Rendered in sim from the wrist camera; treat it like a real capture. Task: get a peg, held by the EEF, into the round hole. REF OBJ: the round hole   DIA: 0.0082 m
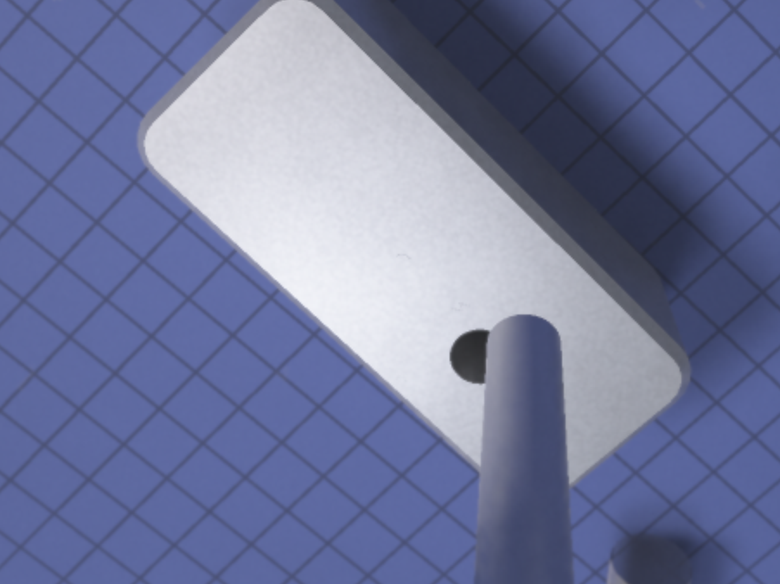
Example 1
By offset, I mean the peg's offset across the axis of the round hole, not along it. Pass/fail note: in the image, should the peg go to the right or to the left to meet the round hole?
To the left

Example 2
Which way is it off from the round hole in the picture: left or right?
Right

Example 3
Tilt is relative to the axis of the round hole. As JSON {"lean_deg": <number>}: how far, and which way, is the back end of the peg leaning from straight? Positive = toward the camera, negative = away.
{"lean_deg": -11}

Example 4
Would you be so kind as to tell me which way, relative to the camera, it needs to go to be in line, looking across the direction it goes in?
Away from the camera

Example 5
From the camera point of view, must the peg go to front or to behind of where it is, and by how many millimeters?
To behind, 18 mm
